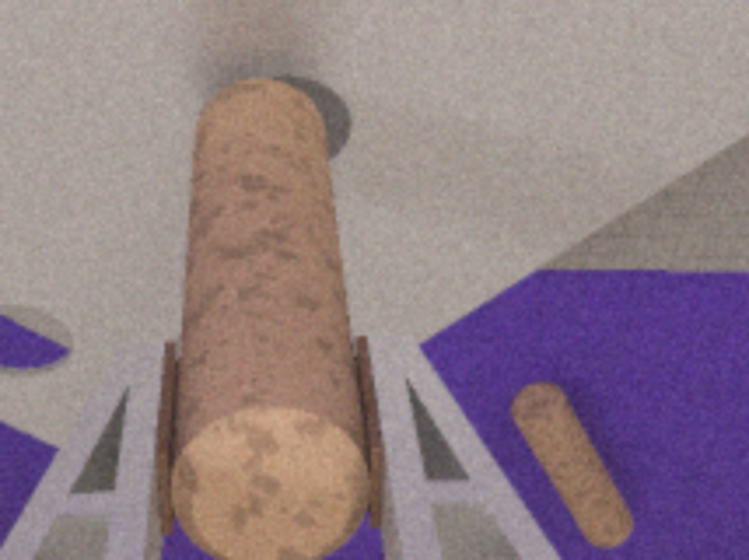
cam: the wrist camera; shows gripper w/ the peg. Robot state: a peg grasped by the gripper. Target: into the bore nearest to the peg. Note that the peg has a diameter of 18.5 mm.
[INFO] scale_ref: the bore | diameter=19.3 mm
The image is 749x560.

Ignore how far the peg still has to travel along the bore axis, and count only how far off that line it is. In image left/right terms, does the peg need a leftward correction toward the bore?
No
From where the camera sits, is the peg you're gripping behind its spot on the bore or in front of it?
In front
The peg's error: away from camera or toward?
Toward the camera.
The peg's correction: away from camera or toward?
Away from the camera.
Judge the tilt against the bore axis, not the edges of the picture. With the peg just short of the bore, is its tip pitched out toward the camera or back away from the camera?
Back away from the camera
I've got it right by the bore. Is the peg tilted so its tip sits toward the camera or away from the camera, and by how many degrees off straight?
Tip away from the camera, 21°
